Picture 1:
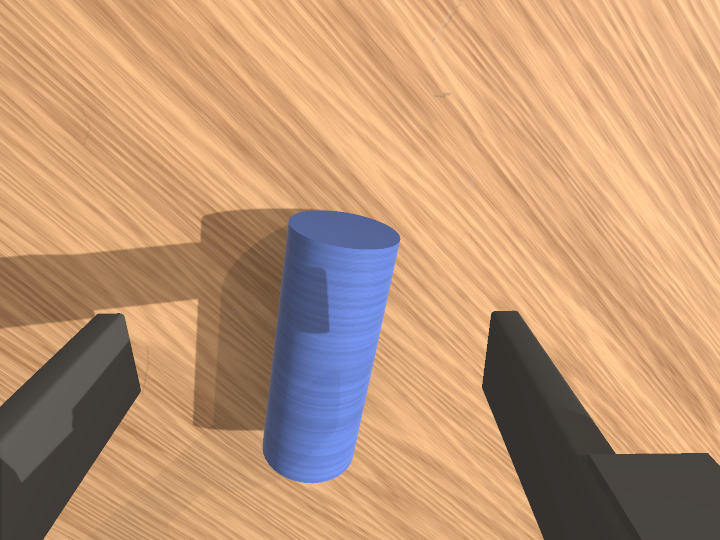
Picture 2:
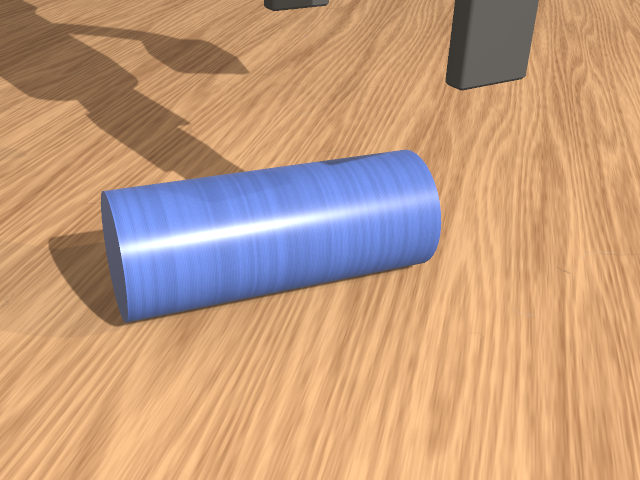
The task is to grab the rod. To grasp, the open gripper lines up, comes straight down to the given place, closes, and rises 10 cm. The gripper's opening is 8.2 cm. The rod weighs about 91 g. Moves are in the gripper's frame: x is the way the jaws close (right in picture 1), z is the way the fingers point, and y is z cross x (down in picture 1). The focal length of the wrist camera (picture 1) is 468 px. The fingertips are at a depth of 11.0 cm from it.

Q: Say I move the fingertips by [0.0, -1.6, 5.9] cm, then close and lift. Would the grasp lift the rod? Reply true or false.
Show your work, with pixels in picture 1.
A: Open fingertips: [200, 213] and [445, 212]
Their height above the table: 1.3 cm
Way in: clear.
The fingers overlap it by 2.4 cm from their tips.
Width at the pads: 3.7 cm
Once gripped, the pads press on it head-on.
Weight: about 91 g
Center of mass: [325, 348], 4.5 cm horizontally from the middle of where it's gripped
The pads can hold that.
Answer: true

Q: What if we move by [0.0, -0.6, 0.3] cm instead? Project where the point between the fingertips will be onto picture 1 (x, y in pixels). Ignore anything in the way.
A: [311, 323]

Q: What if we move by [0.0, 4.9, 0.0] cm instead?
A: [318, 502]

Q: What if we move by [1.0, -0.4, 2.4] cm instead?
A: [351, 292]

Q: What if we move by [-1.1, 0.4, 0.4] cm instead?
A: [267, 356]
